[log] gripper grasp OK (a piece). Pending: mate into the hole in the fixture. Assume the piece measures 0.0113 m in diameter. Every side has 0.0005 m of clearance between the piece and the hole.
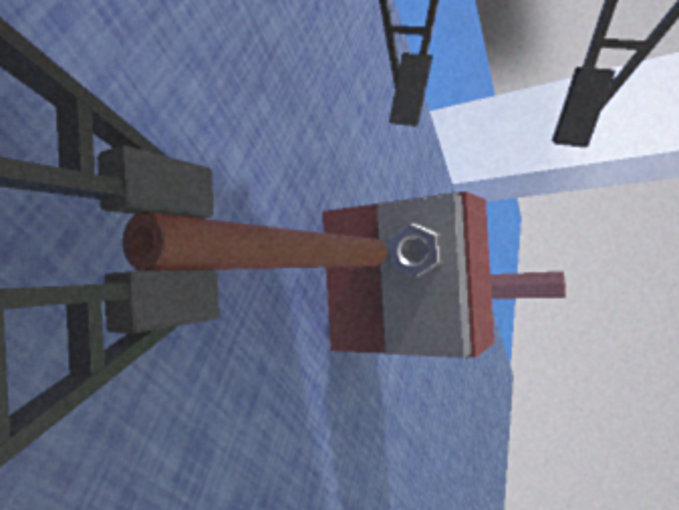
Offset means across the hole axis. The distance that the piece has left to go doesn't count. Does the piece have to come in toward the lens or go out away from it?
in
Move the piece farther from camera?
No
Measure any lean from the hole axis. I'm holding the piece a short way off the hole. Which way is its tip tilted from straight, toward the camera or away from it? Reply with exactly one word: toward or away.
away
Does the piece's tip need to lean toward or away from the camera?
It needs to lean toward the camera.
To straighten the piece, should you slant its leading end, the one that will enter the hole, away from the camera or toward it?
toward
